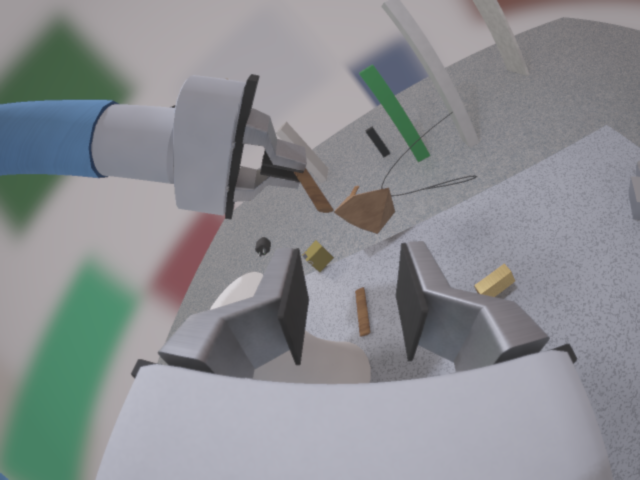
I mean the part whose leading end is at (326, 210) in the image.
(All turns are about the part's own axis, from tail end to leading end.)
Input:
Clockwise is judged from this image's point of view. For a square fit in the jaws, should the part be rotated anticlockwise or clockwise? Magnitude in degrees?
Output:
11° anticlockwise
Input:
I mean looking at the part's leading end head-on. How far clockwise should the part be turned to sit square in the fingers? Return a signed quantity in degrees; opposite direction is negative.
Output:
-11
